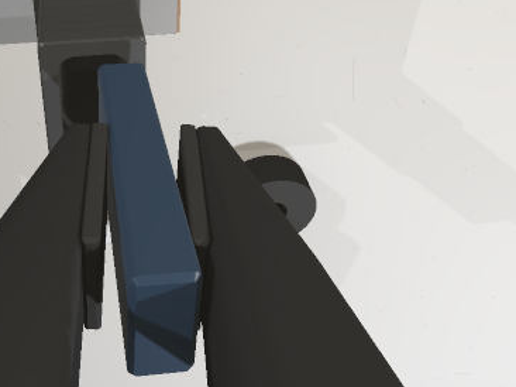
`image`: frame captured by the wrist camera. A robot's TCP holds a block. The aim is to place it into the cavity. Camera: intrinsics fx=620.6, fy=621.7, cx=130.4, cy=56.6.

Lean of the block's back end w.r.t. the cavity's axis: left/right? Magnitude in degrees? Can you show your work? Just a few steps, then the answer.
Tip at [120, 102]
30 mm back along its center line: [143, 219]
If it were straight, that would be at [139, 232]
The difference has a component of 4.6 px right
At about 7.2 px/mm, that's 4.6 / 7.2 = 0.6 mm
Its back end leans asin(0.6 / 30) = 1° that way, so its tip points left
Answer: right, 1°
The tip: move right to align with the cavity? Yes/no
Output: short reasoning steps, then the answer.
Tip at [120, 102], cavity at [95, 103]
Gap along the axis ≈ 2.9 mm
Pushed straight in, it lands at [119, 92]
Its miss has a component of 25.4 px right
Scale that way ≈ 5.42 px/mm
Offset = 25.4 / 5.42 = 4.7 mm
Answer: no
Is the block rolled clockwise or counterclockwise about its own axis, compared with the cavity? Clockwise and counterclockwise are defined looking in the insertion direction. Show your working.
Across its tip, its midline runs from [102, 102] to [139, 101]
Matched to the cavity, that would run from [102, 103] to [139, 100]
So it's rolled about 2° clockwise
Answer: clockwise
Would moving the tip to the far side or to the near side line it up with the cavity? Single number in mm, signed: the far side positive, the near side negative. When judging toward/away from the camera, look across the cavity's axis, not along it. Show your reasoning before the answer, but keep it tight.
Tip at [120, 102], cavity at [95, 103]
Gap along the axis ≈ 2.9 mm
Pushed straight in, it lands at [119, 92]
Its miss has a component of 8.4 px to the near side
Scale that way ≈ 4.34 px/mm
Offset = 8.4 / 4.34 = 1.9 mm
Answer: 1.9
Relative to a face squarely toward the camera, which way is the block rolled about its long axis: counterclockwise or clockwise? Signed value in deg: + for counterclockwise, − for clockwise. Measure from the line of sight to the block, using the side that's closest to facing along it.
-9
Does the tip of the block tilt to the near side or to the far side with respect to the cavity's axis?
far side
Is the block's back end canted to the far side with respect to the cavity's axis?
no
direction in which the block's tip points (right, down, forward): [-0.12, -0.48, 0.87]
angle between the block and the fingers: 7°
